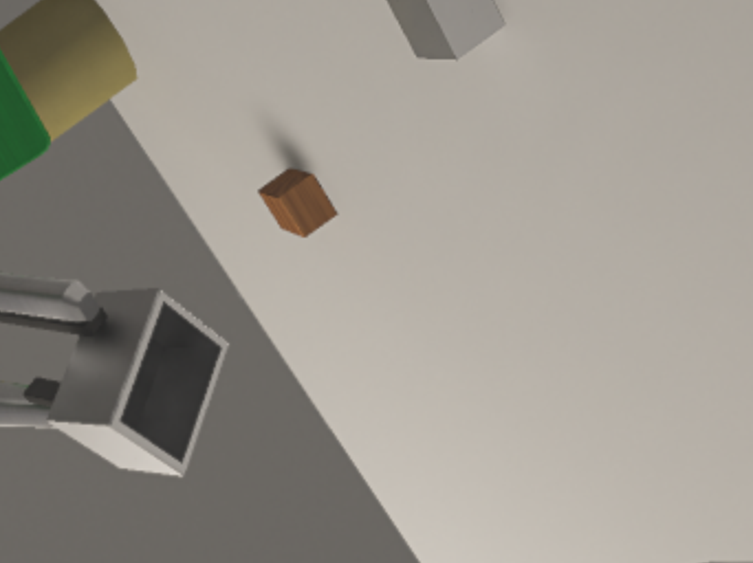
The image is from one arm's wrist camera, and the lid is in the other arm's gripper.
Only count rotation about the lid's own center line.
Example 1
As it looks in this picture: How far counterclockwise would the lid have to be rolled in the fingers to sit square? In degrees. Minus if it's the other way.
-17
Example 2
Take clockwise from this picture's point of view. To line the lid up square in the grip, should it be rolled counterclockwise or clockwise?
Clockwise
